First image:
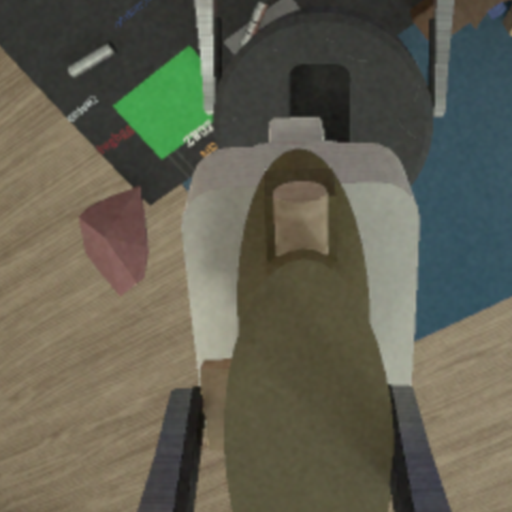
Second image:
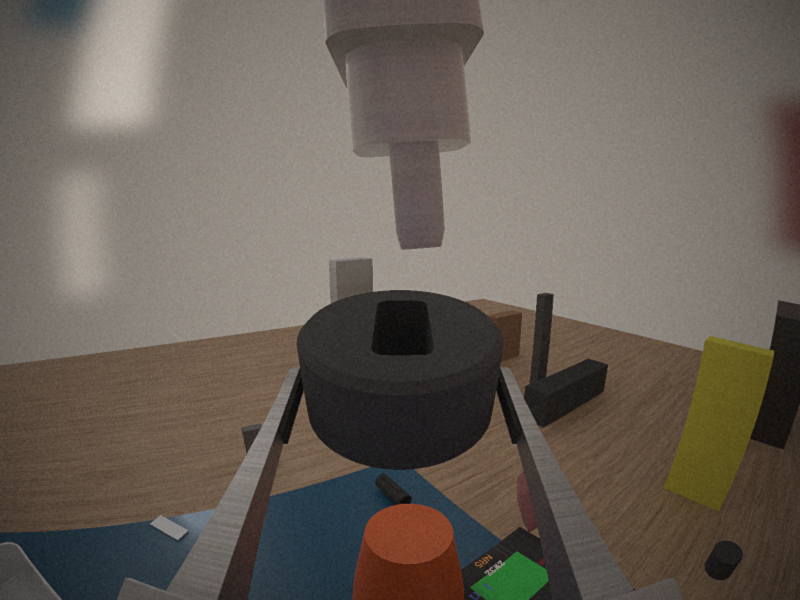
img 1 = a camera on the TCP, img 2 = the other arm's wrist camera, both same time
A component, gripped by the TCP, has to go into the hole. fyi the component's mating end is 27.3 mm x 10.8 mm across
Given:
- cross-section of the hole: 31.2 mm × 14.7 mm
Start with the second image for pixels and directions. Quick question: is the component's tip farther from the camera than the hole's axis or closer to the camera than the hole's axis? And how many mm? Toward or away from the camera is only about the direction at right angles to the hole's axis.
5 mm farther
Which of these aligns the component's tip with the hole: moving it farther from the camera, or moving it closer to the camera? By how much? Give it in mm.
5 mm closer
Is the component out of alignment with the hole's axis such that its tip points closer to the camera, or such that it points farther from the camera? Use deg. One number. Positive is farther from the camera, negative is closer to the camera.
-6
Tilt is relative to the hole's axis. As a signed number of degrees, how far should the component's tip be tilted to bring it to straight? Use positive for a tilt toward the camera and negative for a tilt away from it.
-6°
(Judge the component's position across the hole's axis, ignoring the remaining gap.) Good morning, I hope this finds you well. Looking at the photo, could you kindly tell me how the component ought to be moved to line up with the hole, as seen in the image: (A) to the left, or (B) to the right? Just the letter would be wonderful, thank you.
A
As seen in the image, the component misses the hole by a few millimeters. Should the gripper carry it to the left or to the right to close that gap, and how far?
To the left, 4 mm
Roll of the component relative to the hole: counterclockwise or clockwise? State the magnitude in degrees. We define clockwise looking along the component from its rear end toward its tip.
1° counterclockwise
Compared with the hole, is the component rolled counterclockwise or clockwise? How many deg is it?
1° counterclockwise
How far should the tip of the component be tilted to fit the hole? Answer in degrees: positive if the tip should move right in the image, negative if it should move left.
-5°
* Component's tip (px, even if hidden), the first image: (297, 171)
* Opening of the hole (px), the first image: (319, 128)
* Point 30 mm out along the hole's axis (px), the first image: (313, 160)
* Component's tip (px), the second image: (418, 241)
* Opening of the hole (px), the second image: (402, 324)
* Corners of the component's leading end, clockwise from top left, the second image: (399, 237), (431, 234), (442, 246), (401, 250)
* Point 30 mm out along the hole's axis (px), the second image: (402, 209)
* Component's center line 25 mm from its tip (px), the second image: (410, 143)
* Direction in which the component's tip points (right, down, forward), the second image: [0.08, 0.96, 0.28]
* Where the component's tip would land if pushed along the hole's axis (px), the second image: (416, 316)
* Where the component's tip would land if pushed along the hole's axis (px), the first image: (303, 147)
